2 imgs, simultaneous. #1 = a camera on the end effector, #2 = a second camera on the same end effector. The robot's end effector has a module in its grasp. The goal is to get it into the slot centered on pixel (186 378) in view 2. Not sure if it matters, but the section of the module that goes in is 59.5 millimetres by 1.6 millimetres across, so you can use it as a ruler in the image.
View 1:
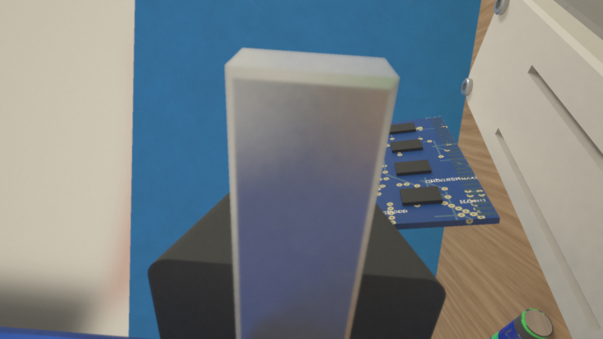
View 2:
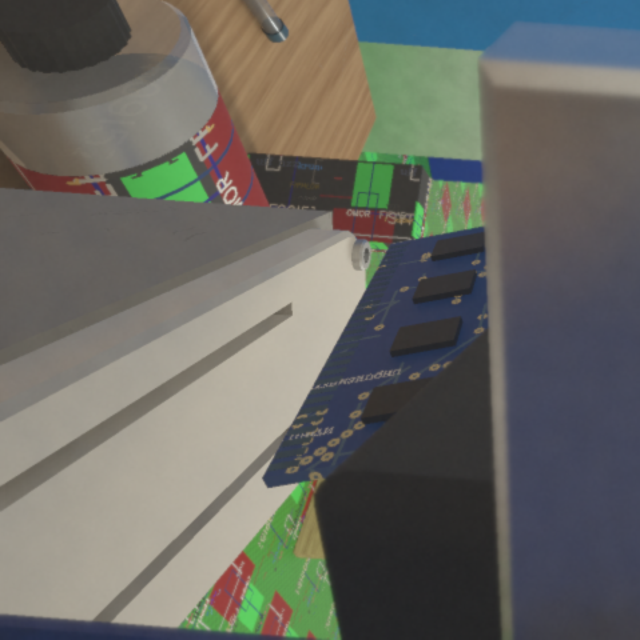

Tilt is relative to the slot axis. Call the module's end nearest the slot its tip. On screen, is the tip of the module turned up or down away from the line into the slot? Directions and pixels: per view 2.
down
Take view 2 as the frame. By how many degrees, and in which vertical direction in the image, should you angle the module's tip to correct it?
14° up
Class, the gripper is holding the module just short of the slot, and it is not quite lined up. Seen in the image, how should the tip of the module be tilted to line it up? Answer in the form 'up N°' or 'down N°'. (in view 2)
up 14°
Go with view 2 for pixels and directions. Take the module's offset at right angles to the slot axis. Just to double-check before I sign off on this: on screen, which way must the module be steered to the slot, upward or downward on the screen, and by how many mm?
Downward, 6.7 mm
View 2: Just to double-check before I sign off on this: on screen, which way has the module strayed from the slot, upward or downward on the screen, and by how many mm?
Upward, 6.7 mm
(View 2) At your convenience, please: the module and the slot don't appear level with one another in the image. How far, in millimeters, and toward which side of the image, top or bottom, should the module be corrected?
Toward the bottom, 6.7 mm
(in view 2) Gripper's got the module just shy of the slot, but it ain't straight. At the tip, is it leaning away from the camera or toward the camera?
Away
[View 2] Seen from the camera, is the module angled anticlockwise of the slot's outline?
Yes
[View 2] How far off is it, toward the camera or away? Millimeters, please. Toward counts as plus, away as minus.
-15.5 mm
